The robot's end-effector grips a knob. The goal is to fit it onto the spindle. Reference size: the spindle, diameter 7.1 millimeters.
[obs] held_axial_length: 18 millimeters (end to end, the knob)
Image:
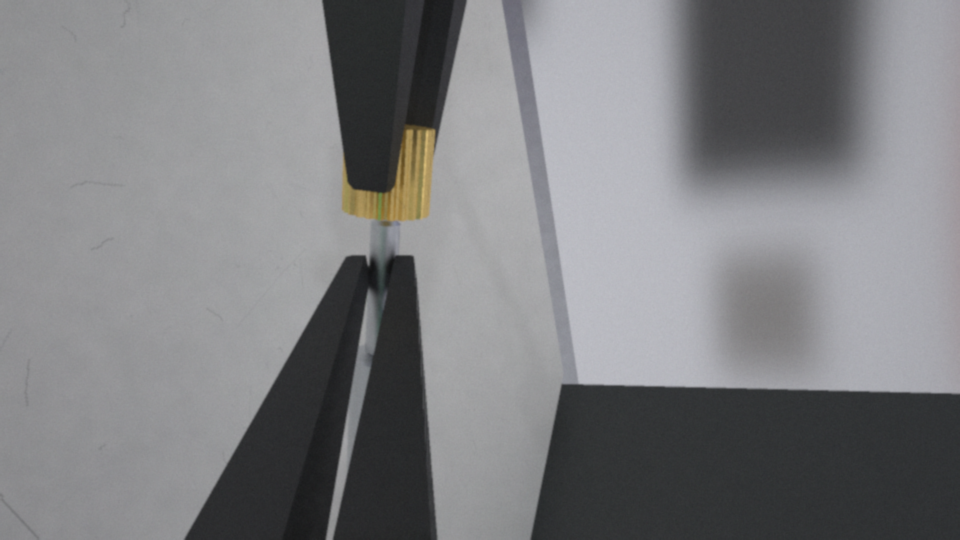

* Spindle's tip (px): [385, 218]
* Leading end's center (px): [386, 211]
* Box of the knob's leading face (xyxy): [345, 203, 425, 220]
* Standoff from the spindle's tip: 4.0 mm
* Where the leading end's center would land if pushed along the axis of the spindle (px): [385, 229]
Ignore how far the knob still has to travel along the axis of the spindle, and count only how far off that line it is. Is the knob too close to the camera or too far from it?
Too close
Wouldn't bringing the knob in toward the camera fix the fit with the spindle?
No
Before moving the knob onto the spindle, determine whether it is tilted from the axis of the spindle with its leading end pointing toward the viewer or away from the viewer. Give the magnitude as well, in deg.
1° away
